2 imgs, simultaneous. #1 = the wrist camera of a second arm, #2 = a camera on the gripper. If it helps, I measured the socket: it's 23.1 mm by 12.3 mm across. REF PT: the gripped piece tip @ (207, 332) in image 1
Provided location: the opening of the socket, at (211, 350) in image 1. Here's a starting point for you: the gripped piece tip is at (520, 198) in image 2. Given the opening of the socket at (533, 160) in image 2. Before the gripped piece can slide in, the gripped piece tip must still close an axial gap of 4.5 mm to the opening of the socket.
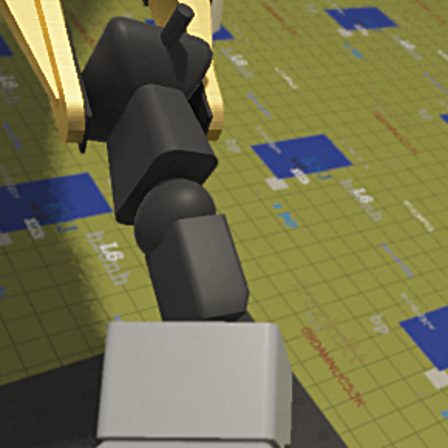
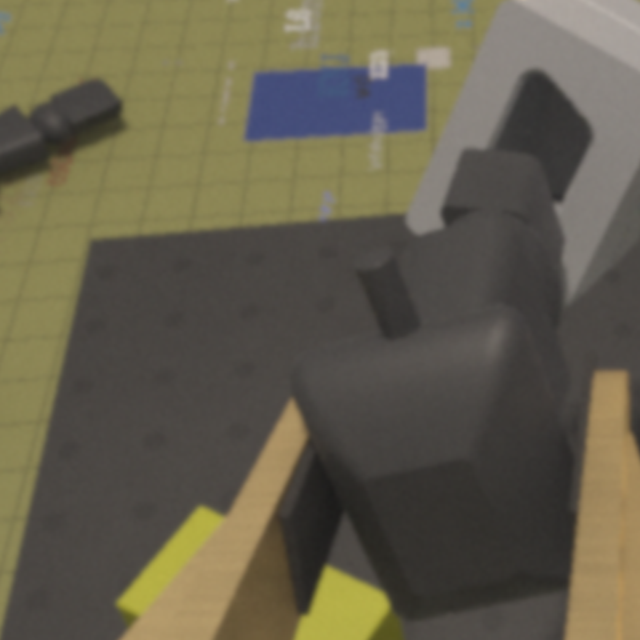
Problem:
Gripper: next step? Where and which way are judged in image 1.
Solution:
Swing the gripped piece's back end 18 deg to the right and 7 deg nearer to the camera, pivoting on its tip. Twist it 39 deg clockwise, as seen from its back end. Shift the gripped piece 1 mm to the right and 4 mm nearer to the camera. Then push it straight in.
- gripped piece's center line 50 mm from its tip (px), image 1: (143, 116)
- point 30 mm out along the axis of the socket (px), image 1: (219, 197)
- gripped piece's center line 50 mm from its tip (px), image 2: (467, 421)
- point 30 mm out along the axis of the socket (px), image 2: (437, 217)
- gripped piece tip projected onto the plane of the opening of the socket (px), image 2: (532, 190)
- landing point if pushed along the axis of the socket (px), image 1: (205, 355)

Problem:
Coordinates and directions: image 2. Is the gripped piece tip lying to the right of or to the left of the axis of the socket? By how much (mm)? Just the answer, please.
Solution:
0 mm

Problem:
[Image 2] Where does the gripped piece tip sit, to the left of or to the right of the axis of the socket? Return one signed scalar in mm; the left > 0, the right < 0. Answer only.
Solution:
0
